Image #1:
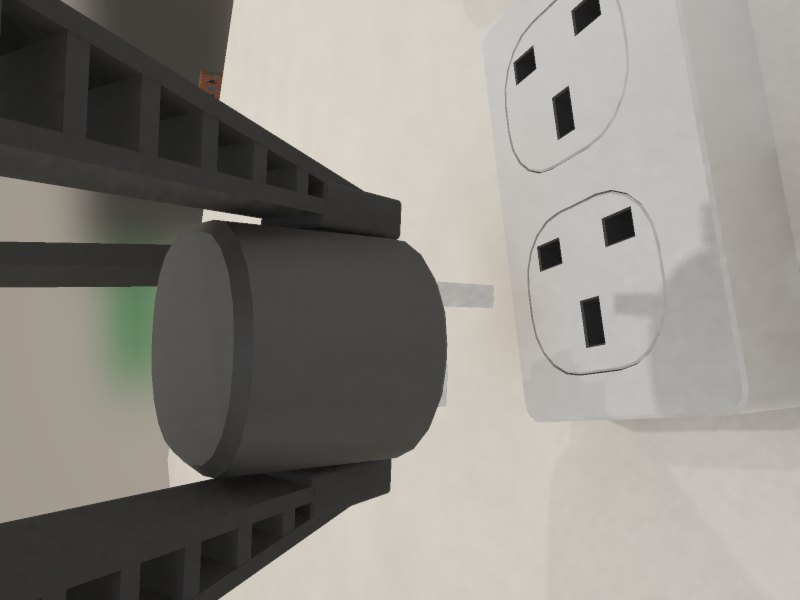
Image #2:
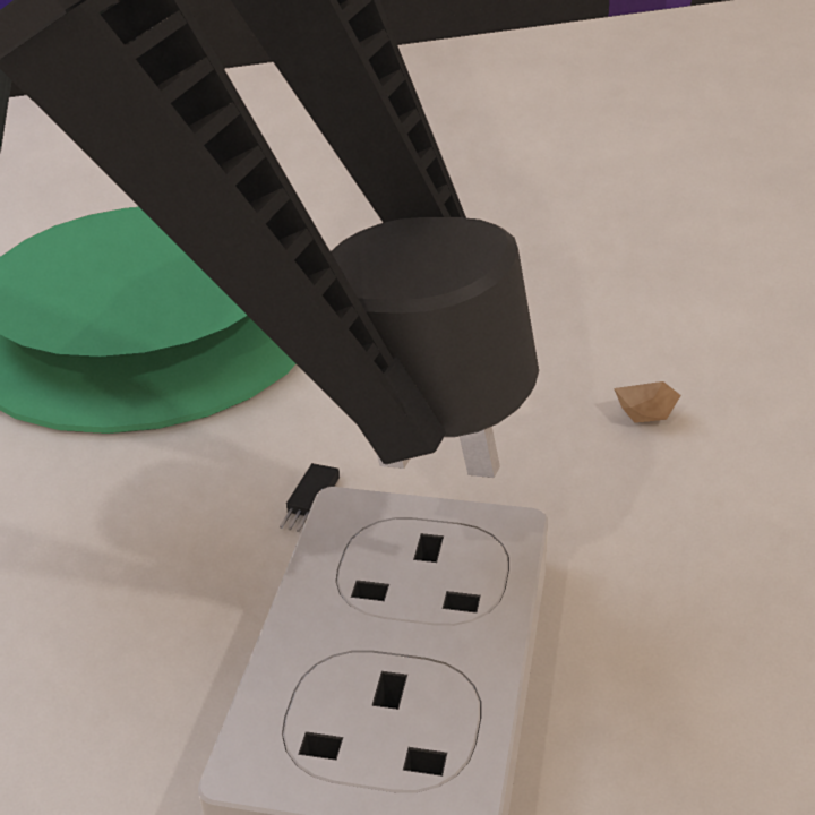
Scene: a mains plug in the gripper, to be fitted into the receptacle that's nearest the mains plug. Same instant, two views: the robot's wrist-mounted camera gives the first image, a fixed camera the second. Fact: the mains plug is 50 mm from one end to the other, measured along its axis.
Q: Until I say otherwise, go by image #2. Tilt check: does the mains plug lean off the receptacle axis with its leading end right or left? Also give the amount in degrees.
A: right, 10.0°

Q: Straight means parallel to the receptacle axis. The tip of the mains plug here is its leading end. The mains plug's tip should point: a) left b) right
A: a

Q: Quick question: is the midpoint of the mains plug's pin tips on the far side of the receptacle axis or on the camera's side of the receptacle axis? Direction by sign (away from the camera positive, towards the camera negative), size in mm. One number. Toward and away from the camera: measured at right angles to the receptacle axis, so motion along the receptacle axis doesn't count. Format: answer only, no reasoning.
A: 9

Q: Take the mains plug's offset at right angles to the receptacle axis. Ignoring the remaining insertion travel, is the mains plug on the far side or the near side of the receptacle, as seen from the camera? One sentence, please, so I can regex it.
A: It is on the far side.

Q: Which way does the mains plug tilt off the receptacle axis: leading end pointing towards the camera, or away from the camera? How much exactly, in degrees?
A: towards, 0.7°

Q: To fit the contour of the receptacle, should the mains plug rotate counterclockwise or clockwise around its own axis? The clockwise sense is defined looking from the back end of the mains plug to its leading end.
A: counterclockwise

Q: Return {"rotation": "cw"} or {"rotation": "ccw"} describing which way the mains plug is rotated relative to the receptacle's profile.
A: {"rotation": "cw"}

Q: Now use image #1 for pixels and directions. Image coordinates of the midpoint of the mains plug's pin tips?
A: (443, 345)

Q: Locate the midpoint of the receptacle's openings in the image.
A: (587, 286)

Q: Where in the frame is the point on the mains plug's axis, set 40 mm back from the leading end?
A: (246, 345)

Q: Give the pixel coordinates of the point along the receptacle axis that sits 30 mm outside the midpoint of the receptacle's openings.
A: (461, 287)

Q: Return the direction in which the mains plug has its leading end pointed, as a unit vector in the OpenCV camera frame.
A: [0.83, 0.04, 0.56]

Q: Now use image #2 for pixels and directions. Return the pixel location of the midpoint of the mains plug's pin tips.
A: (454, 442)

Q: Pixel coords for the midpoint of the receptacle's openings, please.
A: (423, 568)

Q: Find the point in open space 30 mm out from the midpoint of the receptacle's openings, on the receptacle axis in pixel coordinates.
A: (420, 472)

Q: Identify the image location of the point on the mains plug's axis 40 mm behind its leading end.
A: (420, 295)

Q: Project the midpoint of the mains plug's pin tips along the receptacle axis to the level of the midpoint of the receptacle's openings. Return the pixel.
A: (454, 543)

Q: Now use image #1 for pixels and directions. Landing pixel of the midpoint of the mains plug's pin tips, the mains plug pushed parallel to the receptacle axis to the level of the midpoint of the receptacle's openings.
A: (574, 338)
